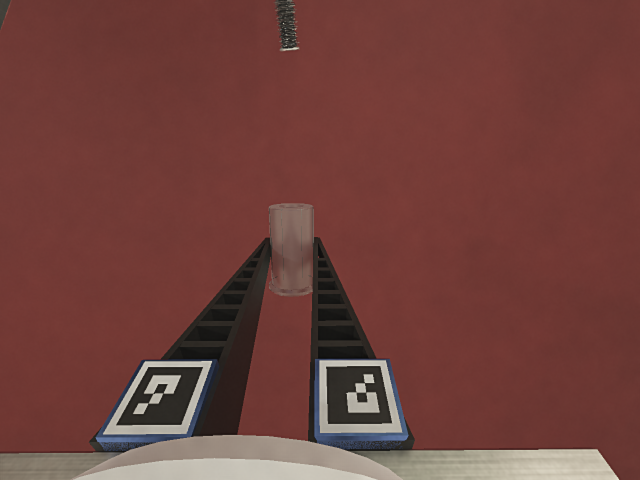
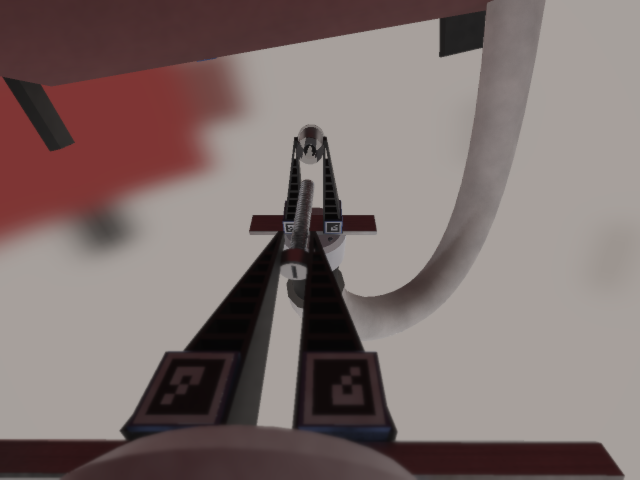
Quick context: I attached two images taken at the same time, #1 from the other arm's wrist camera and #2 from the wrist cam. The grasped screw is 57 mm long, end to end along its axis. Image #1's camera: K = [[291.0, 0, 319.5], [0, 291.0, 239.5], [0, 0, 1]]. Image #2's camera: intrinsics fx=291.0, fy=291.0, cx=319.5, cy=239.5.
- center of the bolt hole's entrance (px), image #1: (291, 206)
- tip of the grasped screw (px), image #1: (289, 50)
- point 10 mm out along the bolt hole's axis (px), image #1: (290, 183)
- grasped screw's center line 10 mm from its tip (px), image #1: (286, 17)
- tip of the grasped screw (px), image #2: (307, 184)
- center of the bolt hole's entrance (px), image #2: (309, 151)
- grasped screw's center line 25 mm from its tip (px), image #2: (302, 217)
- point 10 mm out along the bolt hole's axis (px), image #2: (309, 155)
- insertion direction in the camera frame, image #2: [0.01, -0.53, 0.84]
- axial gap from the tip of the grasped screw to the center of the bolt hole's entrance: 60 mm
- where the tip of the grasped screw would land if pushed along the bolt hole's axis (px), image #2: (311, 153)
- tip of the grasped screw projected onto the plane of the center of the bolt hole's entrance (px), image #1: (293, 206)
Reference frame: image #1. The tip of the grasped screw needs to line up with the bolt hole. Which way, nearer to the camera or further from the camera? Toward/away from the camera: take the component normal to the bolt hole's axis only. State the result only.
further
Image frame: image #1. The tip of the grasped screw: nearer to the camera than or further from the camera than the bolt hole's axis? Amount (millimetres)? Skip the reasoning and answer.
2 mm nearer
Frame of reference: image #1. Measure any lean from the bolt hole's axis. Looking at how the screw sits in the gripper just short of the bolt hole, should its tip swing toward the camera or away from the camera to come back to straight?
Its tip should swing 20° toward the camera.
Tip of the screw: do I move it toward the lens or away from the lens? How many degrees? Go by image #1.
Toward the lens, 20°
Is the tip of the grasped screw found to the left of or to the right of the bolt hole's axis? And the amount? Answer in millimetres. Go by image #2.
1 mm right
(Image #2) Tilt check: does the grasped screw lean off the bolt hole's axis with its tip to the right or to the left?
right
